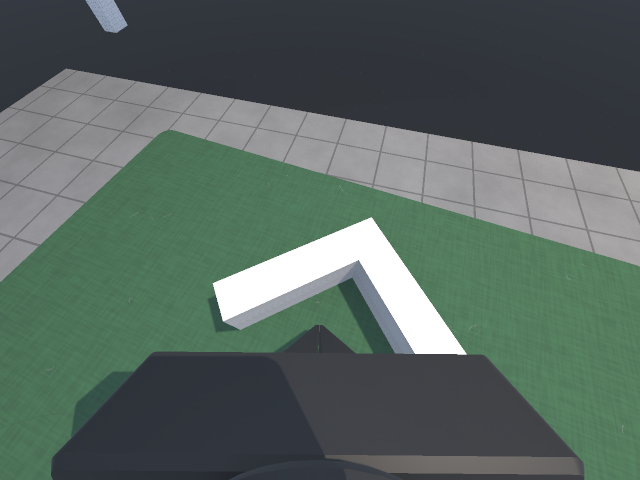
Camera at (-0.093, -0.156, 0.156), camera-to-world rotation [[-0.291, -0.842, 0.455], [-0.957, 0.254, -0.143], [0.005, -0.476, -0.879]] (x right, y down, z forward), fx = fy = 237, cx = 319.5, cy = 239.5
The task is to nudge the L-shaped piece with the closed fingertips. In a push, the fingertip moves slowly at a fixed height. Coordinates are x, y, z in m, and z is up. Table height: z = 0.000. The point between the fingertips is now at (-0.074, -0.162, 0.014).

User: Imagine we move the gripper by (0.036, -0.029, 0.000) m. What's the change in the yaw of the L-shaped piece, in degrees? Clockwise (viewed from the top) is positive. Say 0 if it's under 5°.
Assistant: 10
